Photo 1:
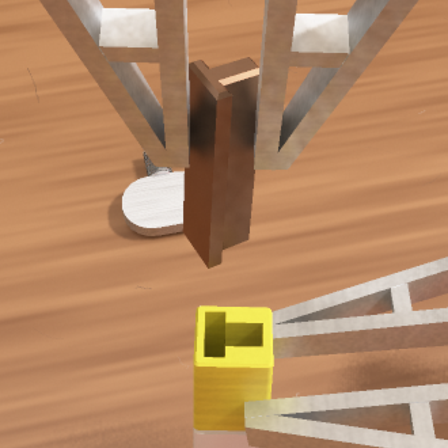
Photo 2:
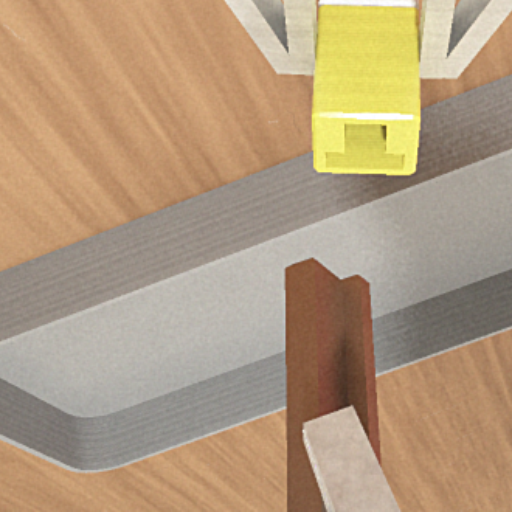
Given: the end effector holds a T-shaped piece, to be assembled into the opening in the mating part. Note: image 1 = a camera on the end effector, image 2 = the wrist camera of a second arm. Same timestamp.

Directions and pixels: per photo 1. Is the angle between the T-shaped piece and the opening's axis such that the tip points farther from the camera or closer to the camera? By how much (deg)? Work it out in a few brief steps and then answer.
Tip at [219, 243]
30 mm back along its center line: [228, 87]
If it were straight, that would be at [223, 77]
The difference has a component of 10.0 px closer to the camera
At about 4.41 px/mm, that's 10.0 / 4.41 = 2.3 mm
Its rear end leans asin(2.3 / 30) = 4° that way, so its tip points farther from the camera
=> 4° farther
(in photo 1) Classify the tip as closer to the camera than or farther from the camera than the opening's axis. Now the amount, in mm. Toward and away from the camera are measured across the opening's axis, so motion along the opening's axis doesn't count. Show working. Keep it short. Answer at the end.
Photo 1: tip at [219, 243], opening at [233, 334]
Photo 2: tip at [319, 273], opening at [365, 146]
Let g be the gap along the axis, d the offset away from photo 1's camera, and s the offset to the right in photo 1
s ≈ -2.7 mm
In photo 1 it looks 13.2 mm out along the axis: 0.65 g + 0.76 d + 0.01 s = 13.2
In photo 2 it looks -4.6 mm across the axis (right is positive): -1.0 d + 0.01 s = -4.6
Solving: g = 15.0 mm, d = 4.6 mm
=> 4.6 mm farther
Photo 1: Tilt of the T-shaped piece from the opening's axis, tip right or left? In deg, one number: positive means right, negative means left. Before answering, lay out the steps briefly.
Tip at [219, 243]
30 mm back along its center line: [228, 87]
If it were straight, that would be at [223, 77]
The difference has a component of 5.8 px right
At about 7.72 px/mm, that's 5.8 / 7.72 = 0.8 mm
Its rear end leans asin(0.8 / 30) = 2° that way, so its tip points left
=> -2
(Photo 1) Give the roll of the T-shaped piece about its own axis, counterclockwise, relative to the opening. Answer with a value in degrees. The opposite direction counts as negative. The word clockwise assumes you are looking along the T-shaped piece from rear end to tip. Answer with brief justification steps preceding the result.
Across its tip, its midline runs from [198, 251] to [239, 235]
Matched to the opening, that would run from [196, 242] to [242, 244]
So it's rolled about 30° counterclockwise
=> 30
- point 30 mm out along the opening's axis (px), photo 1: [239, 187]
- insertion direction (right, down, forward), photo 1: [-0.04, 0.79, 0.61]
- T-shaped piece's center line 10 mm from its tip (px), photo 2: [321, 360]
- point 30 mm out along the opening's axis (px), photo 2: [358, 401]
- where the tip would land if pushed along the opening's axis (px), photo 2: [325, 158]
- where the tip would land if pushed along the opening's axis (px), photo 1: [217, 311]
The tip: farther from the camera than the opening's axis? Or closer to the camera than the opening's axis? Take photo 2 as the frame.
farther
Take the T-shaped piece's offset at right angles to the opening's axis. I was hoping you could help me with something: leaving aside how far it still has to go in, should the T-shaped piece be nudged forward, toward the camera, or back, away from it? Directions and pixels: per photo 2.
forward
